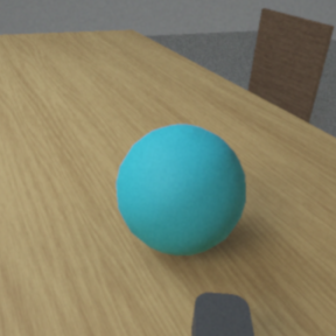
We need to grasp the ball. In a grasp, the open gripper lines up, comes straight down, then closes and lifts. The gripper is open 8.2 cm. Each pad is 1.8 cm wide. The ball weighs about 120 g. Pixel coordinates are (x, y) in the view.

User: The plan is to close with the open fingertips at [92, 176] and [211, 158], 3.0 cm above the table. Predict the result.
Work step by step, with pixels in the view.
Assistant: Way in: clear.
The fingers overlap it by 2.8 cm from their tips.
They only catch its edge, so the first finger pushes it aside.
Answer: A finger catches its edge, and pushes it aside.
